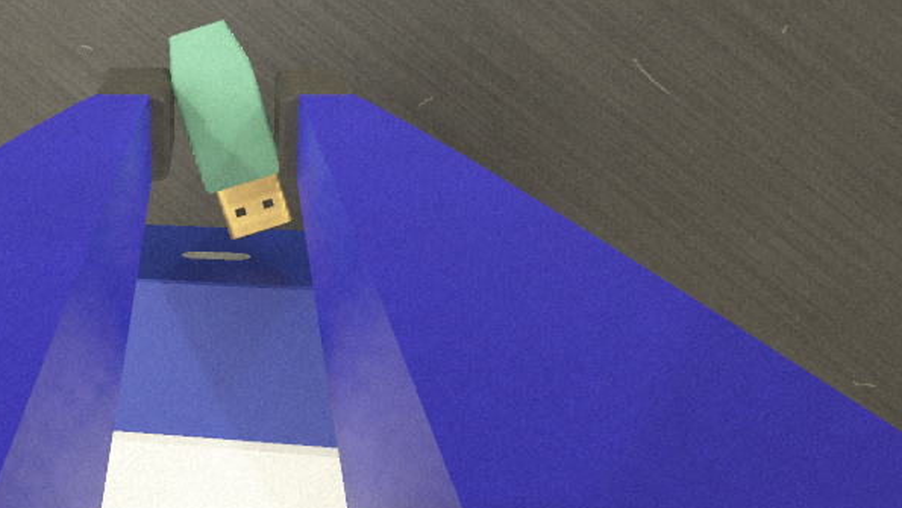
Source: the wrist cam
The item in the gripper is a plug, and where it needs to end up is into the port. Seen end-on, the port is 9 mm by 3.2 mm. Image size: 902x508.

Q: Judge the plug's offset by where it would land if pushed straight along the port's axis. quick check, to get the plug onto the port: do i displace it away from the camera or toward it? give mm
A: away from the camera, 3.4 mm
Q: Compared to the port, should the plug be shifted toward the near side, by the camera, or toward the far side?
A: Toward the far side, 3.4 mm.
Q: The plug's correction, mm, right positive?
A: -6.1 mm
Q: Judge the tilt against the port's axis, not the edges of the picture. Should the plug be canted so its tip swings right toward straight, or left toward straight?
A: Left
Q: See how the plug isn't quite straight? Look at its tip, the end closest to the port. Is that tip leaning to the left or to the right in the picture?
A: Right
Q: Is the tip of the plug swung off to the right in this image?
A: Yes.
